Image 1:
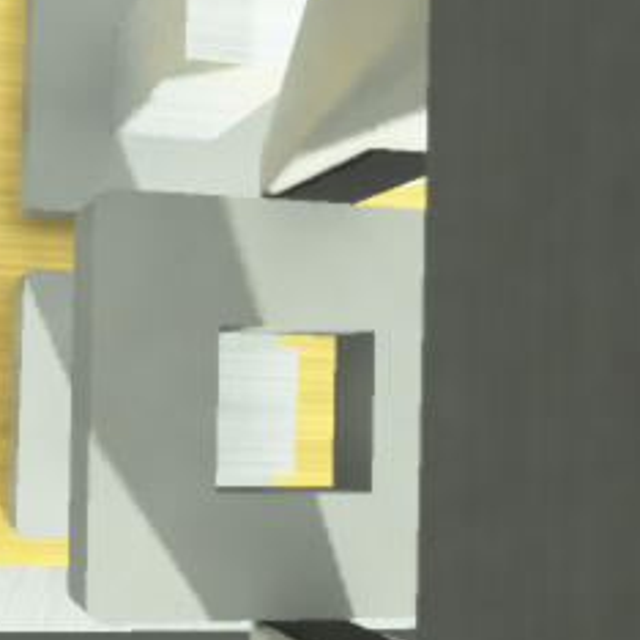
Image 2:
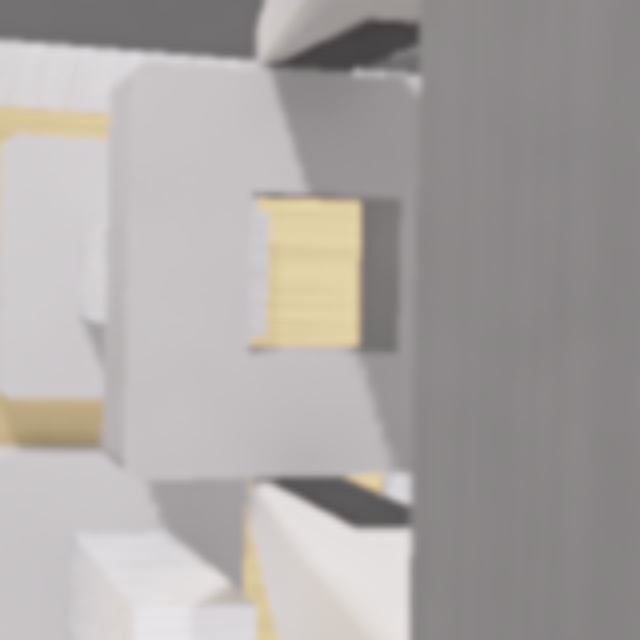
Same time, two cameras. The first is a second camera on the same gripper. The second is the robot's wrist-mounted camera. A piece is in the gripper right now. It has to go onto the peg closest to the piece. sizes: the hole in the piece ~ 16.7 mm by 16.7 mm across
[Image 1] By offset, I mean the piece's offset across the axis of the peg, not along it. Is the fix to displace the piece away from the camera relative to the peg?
Yes
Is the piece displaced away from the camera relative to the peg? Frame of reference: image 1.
No
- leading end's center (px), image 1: [262, 409]
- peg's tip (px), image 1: [235, 409]
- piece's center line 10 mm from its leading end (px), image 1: [290, 410]
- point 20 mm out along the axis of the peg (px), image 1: [283, 410]
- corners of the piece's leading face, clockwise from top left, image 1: [74, 204], [443, 227], [435, 599], [66, 607]
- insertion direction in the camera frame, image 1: [-0.28, -0.01, 0.96]
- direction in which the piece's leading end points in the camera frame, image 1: [-0.28, -0.01, 0.96]
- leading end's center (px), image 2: [290, 273]
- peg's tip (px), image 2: [208, 271]
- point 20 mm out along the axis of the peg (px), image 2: [252, 272]
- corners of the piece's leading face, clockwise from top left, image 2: [109, 75], [464, 97], [456, 456], [101, 463]
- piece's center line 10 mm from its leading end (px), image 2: [319, 273]
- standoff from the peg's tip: 23.2 mm
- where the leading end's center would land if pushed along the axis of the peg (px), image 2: [234, 272]
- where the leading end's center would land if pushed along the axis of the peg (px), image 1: [208, 408]
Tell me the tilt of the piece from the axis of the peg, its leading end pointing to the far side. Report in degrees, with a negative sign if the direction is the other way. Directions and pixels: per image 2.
0
